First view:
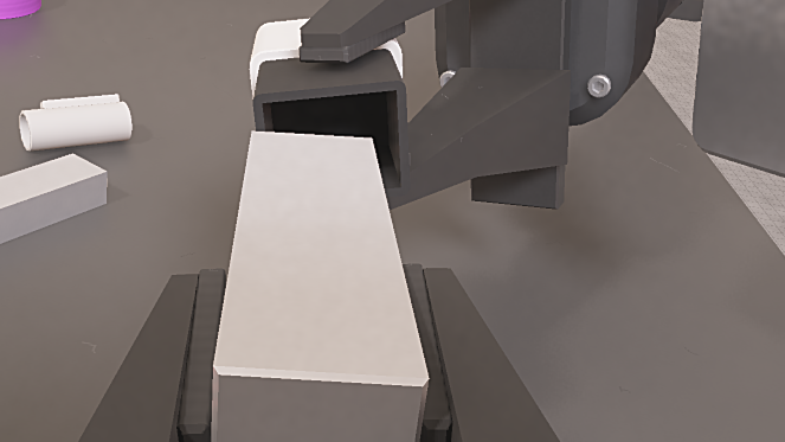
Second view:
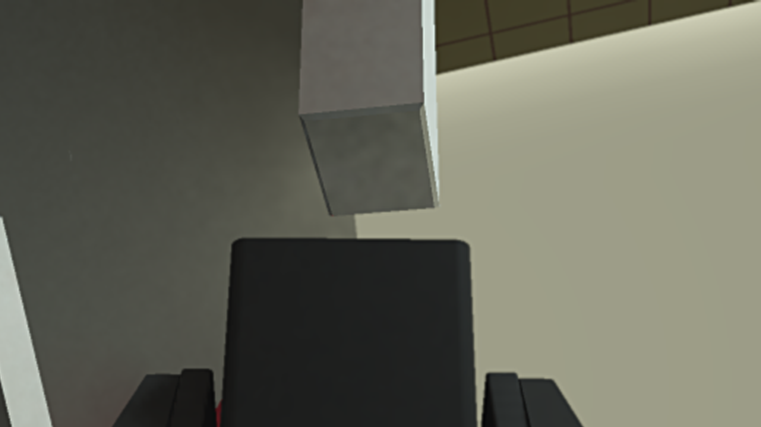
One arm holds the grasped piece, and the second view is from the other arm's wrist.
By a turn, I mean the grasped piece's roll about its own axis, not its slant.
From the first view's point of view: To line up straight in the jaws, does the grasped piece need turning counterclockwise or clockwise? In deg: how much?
Counterclockwise, 5°
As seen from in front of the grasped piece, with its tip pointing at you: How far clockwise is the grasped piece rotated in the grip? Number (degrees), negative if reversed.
-5
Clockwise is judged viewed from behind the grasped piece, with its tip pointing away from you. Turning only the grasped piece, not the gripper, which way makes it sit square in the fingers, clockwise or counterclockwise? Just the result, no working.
Counterclockwise
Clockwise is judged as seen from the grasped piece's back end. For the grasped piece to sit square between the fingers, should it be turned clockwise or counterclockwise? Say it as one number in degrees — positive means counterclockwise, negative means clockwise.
5
